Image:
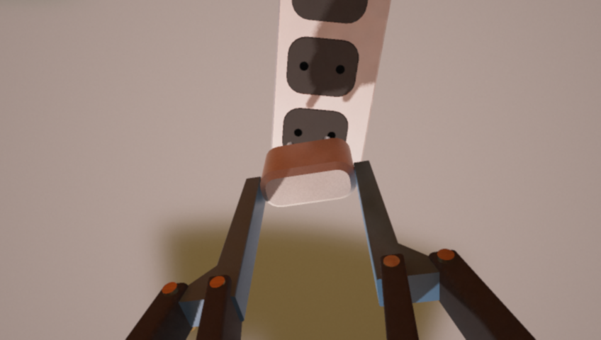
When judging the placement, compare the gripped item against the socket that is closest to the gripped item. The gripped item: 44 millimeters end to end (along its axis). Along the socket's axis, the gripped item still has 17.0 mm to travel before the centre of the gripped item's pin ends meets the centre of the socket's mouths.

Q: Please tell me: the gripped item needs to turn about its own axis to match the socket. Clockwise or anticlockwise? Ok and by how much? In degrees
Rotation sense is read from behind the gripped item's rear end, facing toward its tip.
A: 15° clockwise

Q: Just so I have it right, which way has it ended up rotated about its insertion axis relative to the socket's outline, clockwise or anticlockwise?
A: Anticlockwise

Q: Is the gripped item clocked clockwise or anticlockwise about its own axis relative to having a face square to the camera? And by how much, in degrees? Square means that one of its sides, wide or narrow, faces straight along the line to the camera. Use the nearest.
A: 11° anticlockwise

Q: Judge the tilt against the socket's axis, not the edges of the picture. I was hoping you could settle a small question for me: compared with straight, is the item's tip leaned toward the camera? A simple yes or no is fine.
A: Yes

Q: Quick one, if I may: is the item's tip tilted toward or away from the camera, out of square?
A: Toward

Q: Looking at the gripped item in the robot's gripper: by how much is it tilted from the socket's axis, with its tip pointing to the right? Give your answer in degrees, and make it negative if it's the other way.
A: 0

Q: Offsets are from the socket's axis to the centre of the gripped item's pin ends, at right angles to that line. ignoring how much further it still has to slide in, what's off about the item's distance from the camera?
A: it's too close

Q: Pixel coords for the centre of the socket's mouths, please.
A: (314, 134)

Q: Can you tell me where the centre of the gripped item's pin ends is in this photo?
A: (308, 142)

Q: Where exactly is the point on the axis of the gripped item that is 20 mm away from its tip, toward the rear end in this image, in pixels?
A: (308, 161)

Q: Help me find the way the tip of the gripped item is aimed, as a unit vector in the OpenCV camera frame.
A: [0.02, -0.52, 0.86]

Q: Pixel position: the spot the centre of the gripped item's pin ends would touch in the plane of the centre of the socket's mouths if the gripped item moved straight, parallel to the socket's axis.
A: (308, 130)
